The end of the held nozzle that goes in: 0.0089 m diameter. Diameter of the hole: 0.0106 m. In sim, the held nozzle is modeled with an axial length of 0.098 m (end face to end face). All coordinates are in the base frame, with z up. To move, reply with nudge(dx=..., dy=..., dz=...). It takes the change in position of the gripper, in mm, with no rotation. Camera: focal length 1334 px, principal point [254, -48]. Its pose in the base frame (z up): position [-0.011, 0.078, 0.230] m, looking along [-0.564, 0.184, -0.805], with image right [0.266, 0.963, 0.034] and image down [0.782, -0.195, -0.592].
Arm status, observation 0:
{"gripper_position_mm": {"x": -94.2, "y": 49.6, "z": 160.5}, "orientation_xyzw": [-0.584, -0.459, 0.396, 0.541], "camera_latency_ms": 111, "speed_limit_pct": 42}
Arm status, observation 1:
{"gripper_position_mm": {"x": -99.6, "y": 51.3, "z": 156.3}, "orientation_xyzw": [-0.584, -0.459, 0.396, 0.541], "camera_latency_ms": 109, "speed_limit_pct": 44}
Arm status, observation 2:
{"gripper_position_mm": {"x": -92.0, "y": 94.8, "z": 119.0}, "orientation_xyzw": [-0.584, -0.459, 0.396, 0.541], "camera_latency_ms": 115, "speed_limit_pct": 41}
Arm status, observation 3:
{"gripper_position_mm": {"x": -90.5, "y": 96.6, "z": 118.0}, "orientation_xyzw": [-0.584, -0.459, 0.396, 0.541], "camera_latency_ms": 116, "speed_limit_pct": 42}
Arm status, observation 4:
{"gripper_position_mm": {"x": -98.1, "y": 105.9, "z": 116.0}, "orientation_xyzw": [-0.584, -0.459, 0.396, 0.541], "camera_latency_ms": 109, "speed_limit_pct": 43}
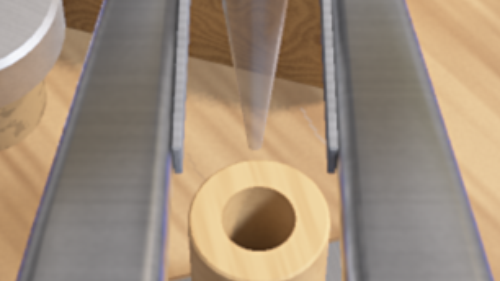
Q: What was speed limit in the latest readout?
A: 43%

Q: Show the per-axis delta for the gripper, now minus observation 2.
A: {"x": -6.1, "y": 11.1, "z": -3.0}

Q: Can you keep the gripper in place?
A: nudge(dx=0.0, dy=0.0, dz=0.0)
